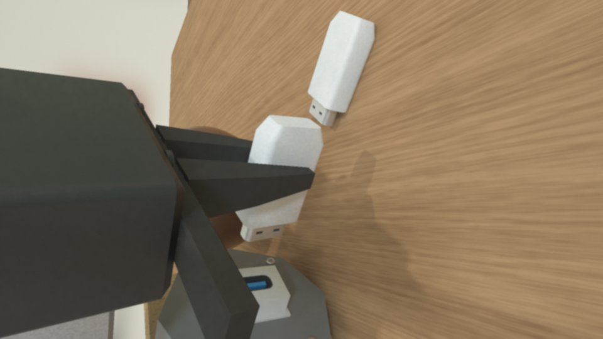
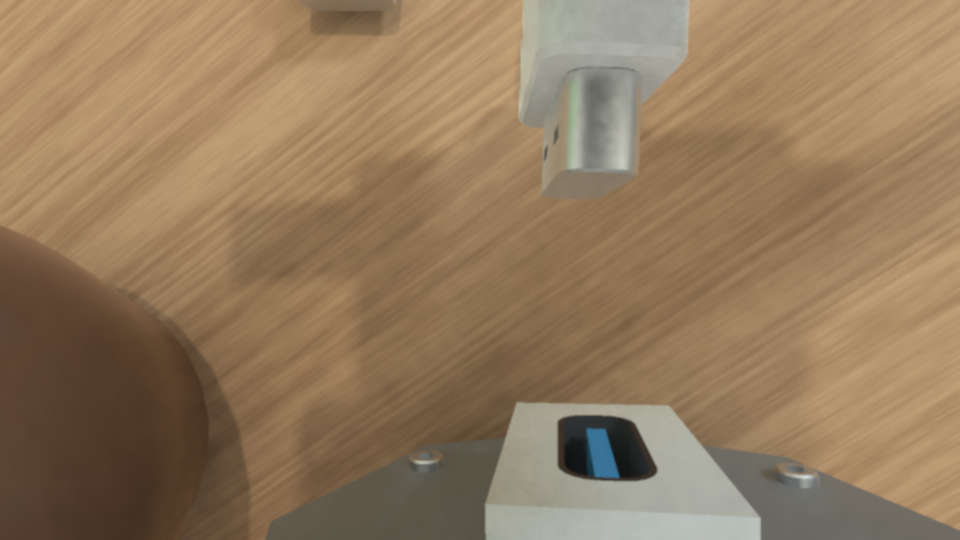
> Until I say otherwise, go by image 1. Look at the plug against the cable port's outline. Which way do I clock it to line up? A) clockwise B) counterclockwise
A

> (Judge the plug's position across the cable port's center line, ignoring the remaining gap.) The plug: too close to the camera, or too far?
Too far

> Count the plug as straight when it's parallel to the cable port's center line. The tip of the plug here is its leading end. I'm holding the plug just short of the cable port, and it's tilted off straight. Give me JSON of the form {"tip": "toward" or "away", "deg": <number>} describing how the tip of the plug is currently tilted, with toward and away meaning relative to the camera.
{"tip": "away", "deg": 2.8}

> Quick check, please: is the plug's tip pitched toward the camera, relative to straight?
No

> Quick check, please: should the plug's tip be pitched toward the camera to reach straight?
Yes

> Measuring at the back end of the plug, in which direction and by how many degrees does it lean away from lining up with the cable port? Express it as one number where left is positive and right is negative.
-1.6°

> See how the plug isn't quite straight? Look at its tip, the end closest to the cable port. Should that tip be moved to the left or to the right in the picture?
Right

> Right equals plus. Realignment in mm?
1.0 mm

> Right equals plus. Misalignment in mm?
-1.0 mm

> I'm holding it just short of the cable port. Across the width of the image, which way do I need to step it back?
To the right.
